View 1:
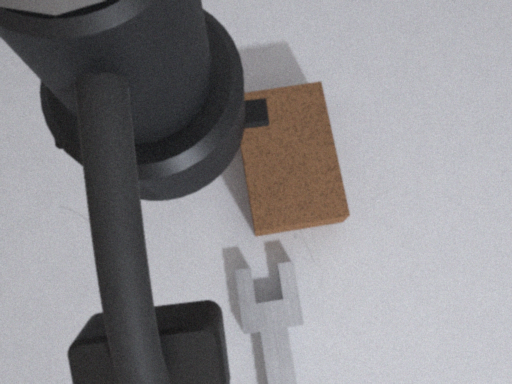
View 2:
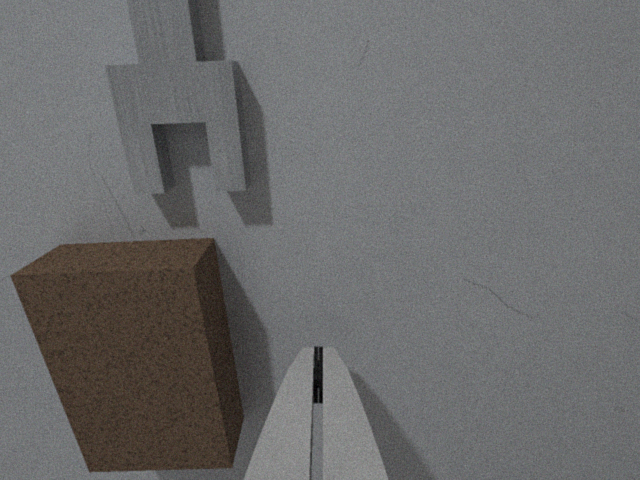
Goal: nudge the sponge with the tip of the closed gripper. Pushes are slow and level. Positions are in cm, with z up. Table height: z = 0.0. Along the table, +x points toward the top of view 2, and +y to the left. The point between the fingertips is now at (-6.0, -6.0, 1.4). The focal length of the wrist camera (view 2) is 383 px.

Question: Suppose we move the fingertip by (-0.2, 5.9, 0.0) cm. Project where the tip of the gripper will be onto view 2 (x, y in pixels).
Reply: (171, 362)

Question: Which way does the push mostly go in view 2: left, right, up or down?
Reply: left

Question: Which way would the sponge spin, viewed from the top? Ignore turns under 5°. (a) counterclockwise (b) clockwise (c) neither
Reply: c
